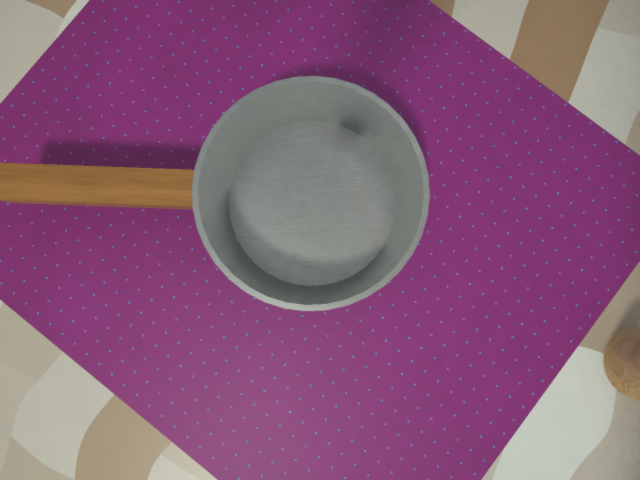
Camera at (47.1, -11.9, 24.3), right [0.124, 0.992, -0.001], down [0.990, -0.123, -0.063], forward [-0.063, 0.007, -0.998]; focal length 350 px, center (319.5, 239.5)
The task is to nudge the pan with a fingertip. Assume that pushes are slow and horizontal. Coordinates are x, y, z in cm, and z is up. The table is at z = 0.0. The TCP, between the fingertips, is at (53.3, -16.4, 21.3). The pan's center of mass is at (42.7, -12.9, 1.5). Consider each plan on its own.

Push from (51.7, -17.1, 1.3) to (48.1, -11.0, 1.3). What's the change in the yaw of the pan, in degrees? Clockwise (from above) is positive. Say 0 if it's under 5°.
-25

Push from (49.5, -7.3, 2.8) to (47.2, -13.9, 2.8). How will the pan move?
It slides, and turns clockwise by about 25° (seen from above).
